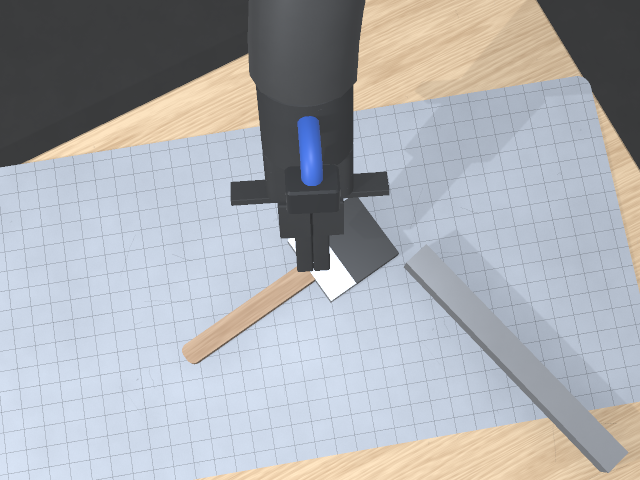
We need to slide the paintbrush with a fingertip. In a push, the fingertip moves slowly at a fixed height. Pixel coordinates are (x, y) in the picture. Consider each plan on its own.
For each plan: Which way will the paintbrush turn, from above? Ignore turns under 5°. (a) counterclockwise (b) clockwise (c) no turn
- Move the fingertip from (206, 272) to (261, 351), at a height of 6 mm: a
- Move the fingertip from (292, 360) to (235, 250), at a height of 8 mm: b
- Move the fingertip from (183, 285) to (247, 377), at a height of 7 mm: a
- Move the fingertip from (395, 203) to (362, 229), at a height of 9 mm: c
